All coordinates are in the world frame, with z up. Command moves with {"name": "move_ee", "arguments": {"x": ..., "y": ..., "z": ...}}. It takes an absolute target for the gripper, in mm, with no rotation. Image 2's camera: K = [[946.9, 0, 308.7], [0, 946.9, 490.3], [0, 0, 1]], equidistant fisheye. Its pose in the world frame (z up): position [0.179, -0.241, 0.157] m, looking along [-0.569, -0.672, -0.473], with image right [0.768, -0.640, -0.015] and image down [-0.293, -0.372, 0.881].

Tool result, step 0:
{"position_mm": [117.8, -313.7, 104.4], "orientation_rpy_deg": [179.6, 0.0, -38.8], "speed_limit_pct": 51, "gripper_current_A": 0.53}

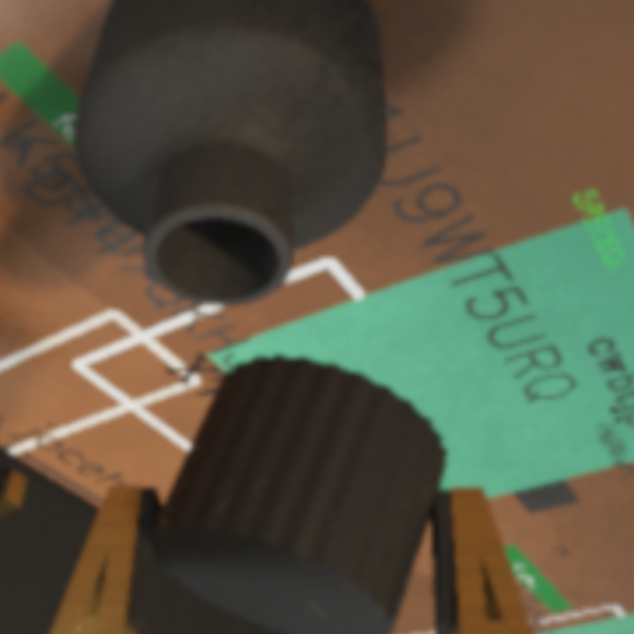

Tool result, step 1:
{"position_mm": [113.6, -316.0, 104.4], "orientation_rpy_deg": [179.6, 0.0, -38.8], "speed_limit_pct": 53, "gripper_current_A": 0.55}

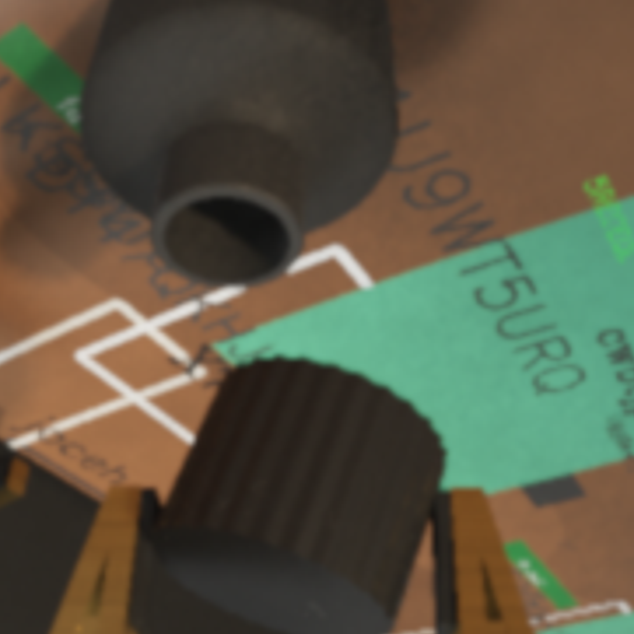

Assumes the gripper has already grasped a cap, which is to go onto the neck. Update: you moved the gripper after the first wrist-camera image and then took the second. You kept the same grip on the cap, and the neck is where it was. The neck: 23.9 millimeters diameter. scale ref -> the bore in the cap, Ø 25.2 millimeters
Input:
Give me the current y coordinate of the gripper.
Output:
-316.0

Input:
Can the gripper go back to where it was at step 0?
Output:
{"name": "move_ee", "arguments": {"x": 117.8, "y": -313.7, "z": 104.4}}

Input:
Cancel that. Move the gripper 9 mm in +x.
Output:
{"name": "move_ee", "arguments": {"x": 122.6, "y": -316.0, "z": 104.4}}

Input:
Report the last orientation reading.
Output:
[179.6, 0.0, -38.8]
